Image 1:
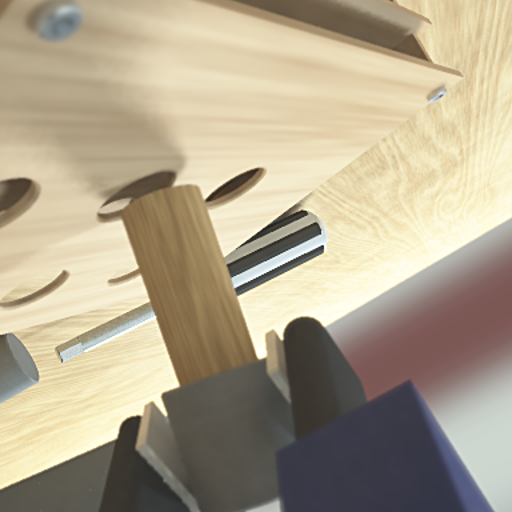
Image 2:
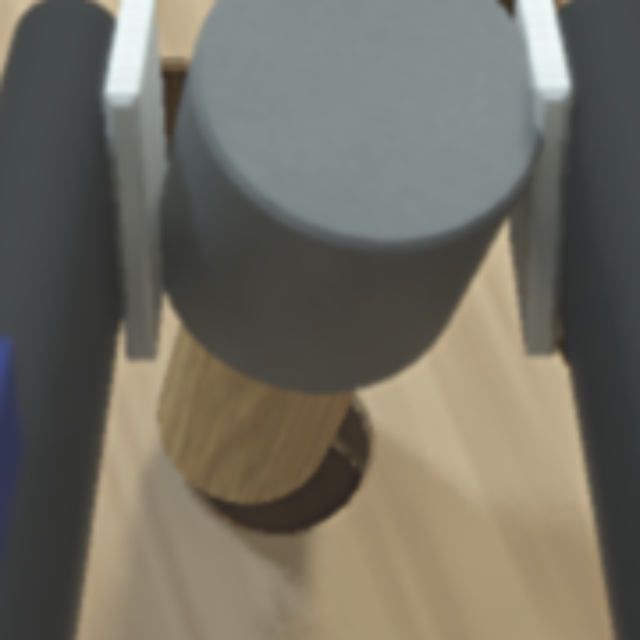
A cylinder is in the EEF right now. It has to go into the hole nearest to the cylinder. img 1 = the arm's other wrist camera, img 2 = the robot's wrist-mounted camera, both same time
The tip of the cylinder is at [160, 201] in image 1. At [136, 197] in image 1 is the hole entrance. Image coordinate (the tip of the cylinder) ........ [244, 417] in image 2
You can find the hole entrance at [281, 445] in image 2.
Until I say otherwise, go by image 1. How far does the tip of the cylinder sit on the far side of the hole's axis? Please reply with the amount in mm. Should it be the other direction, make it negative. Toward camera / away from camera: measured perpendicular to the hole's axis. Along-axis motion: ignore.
1
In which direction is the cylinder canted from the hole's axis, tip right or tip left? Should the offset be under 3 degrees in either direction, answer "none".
Right
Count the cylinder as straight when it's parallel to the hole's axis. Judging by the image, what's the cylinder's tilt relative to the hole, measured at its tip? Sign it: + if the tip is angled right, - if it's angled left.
11°
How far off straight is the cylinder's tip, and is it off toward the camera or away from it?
3°, toward the camera
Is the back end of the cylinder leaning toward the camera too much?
No
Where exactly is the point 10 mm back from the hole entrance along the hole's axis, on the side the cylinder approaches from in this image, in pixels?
[165, 248]
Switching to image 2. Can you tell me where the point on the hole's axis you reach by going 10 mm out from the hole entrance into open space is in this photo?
[277, 397]
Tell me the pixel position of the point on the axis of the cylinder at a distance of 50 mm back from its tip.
[362, 110]
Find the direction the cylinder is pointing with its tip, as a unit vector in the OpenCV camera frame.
[-0.17, 0.53, 0.83]
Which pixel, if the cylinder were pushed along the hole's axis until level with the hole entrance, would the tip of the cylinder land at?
[245, 428]
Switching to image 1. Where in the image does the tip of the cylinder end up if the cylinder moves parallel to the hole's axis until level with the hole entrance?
[153, 189]
